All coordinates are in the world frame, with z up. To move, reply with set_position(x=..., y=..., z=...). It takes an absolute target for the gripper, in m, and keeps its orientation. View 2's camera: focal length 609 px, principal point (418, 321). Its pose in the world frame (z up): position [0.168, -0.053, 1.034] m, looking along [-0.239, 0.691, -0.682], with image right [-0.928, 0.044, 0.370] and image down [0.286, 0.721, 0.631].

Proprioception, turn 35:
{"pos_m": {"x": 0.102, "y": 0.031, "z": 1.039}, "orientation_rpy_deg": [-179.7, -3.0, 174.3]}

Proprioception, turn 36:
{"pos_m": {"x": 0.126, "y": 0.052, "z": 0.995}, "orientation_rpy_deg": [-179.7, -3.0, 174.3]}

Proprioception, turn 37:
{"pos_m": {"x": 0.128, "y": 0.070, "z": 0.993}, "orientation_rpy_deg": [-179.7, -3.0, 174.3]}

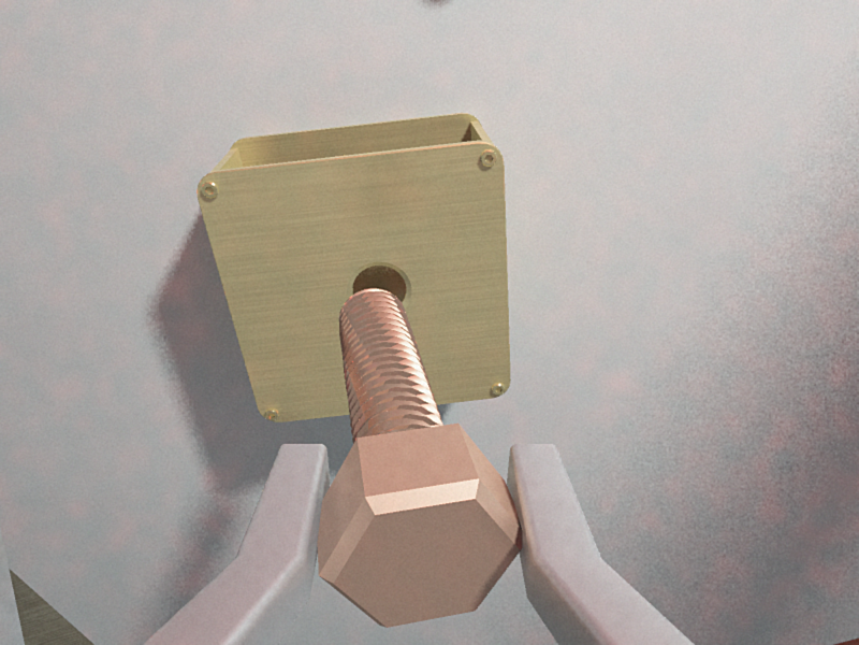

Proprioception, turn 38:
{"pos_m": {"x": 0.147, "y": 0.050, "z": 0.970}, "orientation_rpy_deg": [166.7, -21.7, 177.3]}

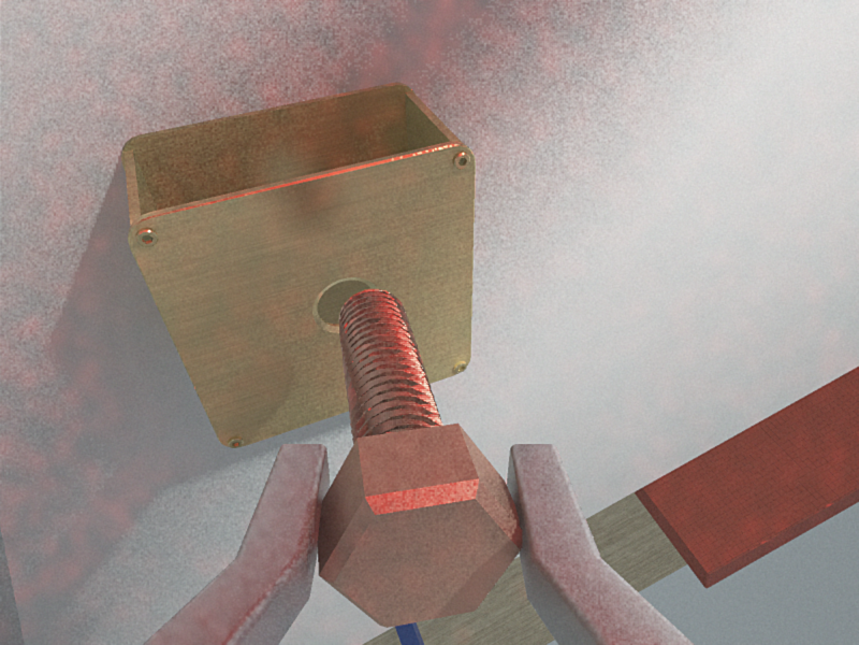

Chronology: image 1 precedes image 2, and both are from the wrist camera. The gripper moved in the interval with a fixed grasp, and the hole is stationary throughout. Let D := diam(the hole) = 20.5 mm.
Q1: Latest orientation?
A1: [166.7, -21.7, 177.3]
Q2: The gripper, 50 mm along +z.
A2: set_position(x=0.147, y=0.050, z=1.020)
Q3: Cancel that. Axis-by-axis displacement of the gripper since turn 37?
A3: {"x": 0.019, "y": -0.020, "z": -0.023}
